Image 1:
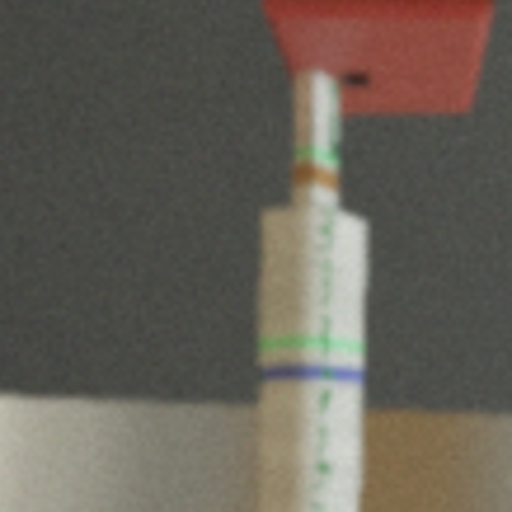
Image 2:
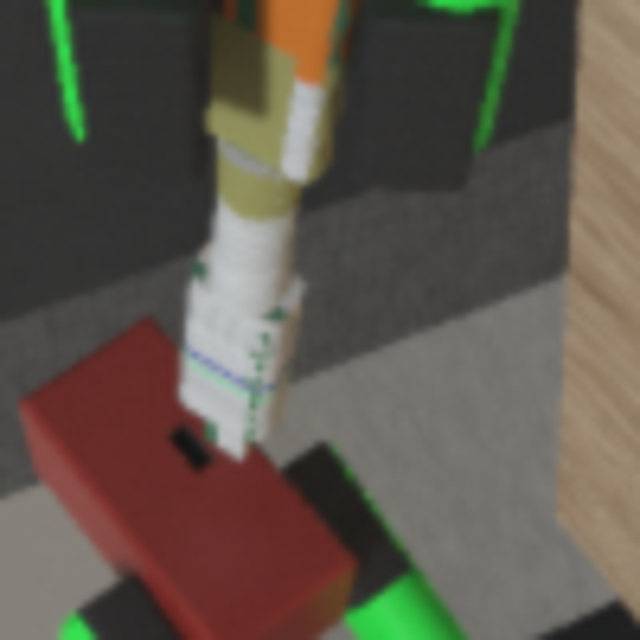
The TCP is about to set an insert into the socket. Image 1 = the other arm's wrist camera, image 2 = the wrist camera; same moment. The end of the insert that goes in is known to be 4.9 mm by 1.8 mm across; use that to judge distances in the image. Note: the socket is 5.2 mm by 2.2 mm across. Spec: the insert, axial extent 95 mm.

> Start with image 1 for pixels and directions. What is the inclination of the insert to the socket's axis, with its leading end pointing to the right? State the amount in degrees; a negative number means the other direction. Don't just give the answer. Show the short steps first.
Leading end at [317, 78]
30 mm back along its center line: [310, 420]
If it were straight, that would be at [314, 420]
The difference has a component of 3.7 px to the left
At about 11.87 px/mm, that's 3.7 / 11.87 = 0.3 mm
Its tail end leans asin(0.3 / 30) = 1° that way, so its leading end points to the right
Answer: 1
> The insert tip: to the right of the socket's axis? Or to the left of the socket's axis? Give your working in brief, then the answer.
Leading end at [317, 78], socket at [355, 80]
Gap along the axis ≈ 0.3 mm
Pushed straight in, it lands at [317, 75]
Its miss has a component of 37.7 px to the left
Scale that way ≈ 10.9 px/mm
Offset = 37.7 / 10.9 = 3.5 mm
Answer: Left
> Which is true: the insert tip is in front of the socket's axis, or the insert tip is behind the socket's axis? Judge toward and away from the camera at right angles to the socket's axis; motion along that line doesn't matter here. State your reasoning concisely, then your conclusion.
Image 1: leading end at [317, 78], socket at [355, 80]
Image 2: leading end at [227, 442], socket at [190, 447]
Let g be the gap along the axis, d the offset away from image 1's camera, and s the offset to the right in image 1
s ≈ -3.5 mm
In image 1 it looks -0.2 mm out along the axis: 0.97 g + 0.23 d = -0.2
In image 2 it looks 0.4 mm out along the axis: 0.37 g + 0.79 d - 0.49 s = 0.4
Solving: g = 0.2 mm, d = -1.8 mm
Answer: In front
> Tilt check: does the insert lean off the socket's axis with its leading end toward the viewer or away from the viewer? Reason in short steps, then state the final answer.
If it were straight, the insert would be seen about 76° from end-on
It's seen about 74° from end-on
Its tail end leans 76 - 74 = 2° toward the viewer, so its leading end points away from the viewer
Answer: Away
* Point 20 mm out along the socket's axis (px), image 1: [355, 298]
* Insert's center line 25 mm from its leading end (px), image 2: [238, 350]
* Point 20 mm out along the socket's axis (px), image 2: [188, 370]
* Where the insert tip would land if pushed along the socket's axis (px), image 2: [226, 443]
